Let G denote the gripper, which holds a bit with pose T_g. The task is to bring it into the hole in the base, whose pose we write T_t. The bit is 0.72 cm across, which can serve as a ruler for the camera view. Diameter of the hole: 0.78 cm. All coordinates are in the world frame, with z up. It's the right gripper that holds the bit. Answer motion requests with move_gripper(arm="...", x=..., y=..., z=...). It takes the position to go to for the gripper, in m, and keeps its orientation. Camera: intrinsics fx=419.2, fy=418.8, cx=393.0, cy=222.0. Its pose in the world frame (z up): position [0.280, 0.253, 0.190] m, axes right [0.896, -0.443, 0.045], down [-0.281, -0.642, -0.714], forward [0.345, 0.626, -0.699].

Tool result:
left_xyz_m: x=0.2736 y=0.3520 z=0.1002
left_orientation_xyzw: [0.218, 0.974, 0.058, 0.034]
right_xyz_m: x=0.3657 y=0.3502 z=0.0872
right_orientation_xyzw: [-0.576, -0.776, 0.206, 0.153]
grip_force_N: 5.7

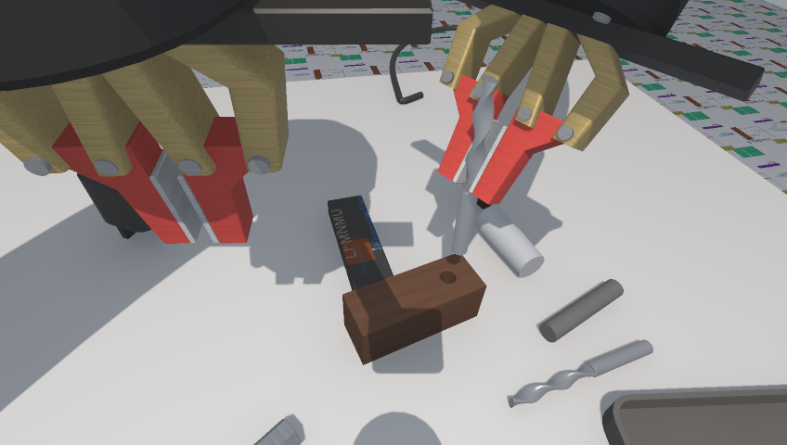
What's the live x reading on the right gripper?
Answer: 0.3657

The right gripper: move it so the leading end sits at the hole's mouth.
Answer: move_gripper(arm="right", x=0.3659, y=0.3540, z=0.0640)

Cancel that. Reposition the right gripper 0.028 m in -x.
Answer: move_gripper(arm="right", x=0.3377, y=0.3502, z=0.0872)

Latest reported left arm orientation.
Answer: [0.218, 0.974, 0.058, 0.034]
